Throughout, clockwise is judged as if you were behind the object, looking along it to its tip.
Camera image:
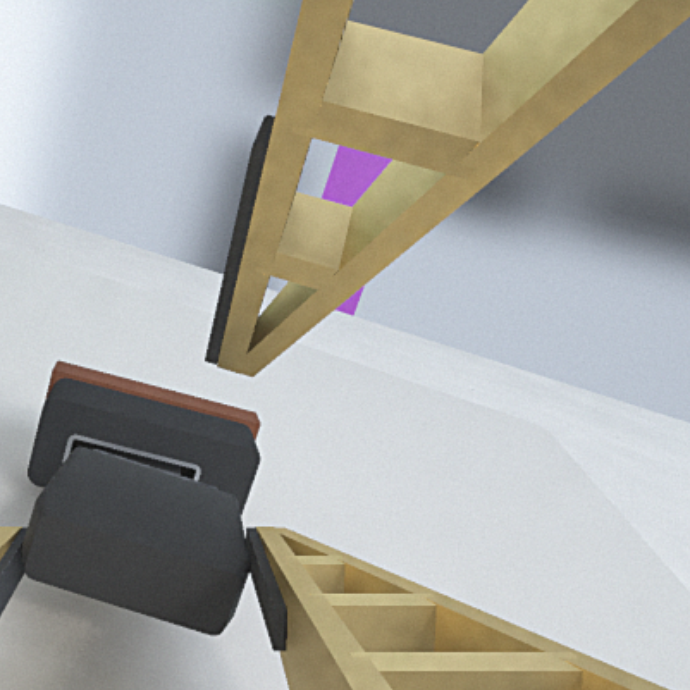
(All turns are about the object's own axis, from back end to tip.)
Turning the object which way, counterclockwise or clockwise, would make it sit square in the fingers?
counterclockwise
